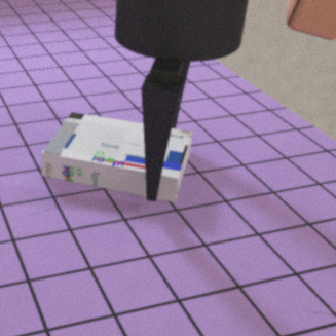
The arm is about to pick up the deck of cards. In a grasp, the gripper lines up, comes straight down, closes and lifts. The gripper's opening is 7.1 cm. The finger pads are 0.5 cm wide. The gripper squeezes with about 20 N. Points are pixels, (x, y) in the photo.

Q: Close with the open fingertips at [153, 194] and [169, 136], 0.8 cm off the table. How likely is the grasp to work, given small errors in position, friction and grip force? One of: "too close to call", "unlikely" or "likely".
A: likely
